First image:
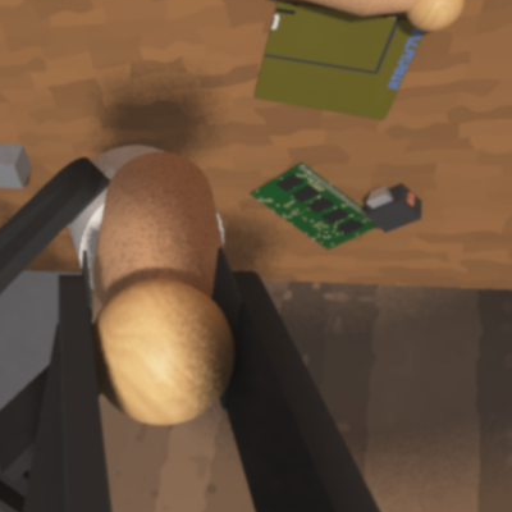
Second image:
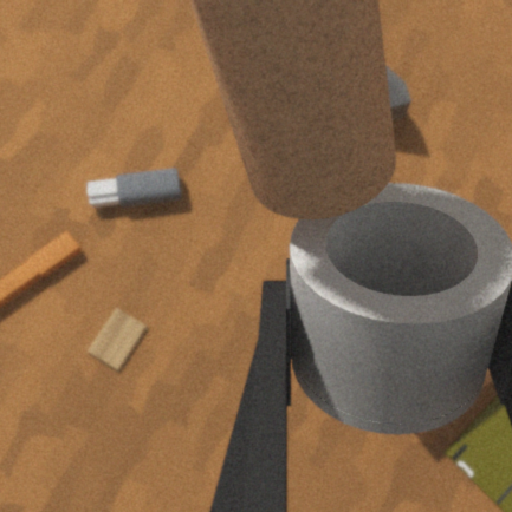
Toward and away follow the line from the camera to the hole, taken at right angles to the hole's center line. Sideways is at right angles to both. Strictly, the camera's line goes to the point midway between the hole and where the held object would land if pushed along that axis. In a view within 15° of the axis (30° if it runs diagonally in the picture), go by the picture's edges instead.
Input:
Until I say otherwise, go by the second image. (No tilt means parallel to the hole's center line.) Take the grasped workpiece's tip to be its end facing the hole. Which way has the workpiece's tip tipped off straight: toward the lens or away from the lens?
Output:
Away from the lens, by 9°.

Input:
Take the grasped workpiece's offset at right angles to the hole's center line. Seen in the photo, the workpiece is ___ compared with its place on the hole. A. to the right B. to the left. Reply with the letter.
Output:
B

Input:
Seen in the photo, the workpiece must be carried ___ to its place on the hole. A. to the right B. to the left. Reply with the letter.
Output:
A

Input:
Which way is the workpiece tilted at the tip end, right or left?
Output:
Right

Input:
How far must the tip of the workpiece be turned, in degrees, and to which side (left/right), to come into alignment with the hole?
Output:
10 degrees, left

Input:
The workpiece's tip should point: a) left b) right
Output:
a

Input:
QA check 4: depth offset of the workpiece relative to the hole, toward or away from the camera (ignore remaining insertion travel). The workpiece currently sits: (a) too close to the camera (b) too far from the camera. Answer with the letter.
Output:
b

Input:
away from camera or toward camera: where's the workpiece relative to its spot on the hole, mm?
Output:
away from camera, 9.4 mm

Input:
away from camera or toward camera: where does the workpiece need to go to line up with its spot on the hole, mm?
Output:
toward camera, 9.4 mm
